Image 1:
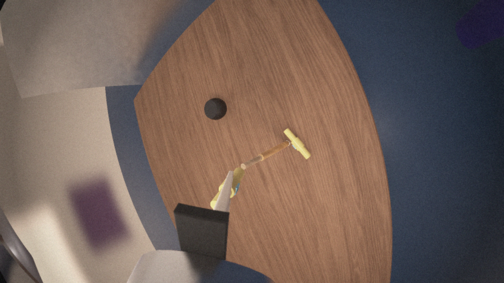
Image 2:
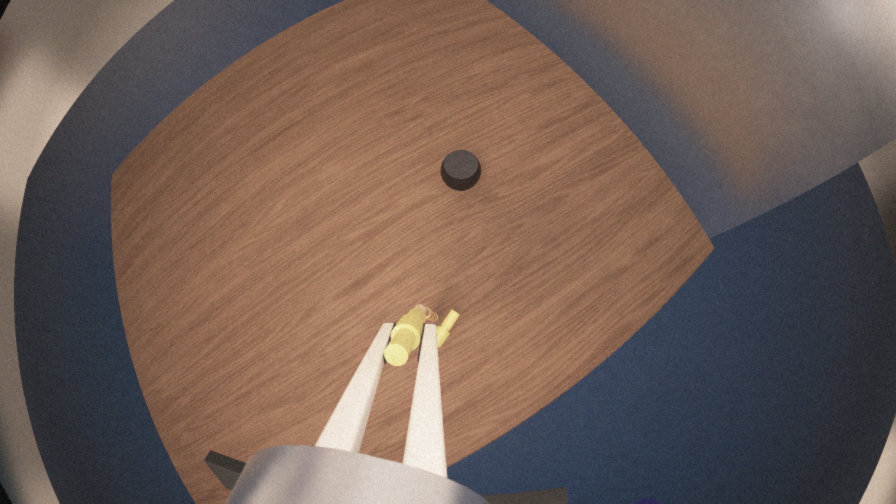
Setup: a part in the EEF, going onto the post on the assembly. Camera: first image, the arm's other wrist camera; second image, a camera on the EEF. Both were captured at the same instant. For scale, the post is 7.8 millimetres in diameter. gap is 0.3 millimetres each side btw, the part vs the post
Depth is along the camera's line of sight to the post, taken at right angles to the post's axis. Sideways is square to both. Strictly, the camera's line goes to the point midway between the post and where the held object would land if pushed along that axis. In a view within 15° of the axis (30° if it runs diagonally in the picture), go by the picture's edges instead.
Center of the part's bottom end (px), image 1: [239, 172]
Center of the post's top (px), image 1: [242, 166]
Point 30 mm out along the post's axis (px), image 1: [226, 175]
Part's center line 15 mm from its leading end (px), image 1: [235, 178]
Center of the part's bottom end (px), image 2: [416, 316]
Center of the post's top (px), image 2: [419, 309]
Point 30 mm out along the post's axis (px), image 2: [414, 306]
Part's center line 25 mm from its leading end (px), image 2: [410, 328]
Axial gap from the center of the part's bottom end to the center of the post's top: 13.0 mm
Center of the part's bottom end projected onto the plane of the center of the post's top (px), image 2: [419, 317]
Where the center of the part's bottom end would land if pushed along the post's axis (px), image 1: [246, 168]

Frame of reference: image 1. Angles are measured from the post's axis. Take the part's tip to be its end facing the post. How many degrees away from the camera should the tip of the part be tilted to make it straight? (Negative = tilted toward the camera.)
-12°

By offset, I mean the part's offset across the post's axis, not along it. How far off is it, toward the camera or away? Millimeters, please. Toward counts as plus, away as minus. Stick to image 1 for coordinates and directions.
+4.0 mm

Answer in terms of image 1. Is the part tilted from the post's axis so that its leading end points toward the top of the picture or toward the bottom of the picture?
Up
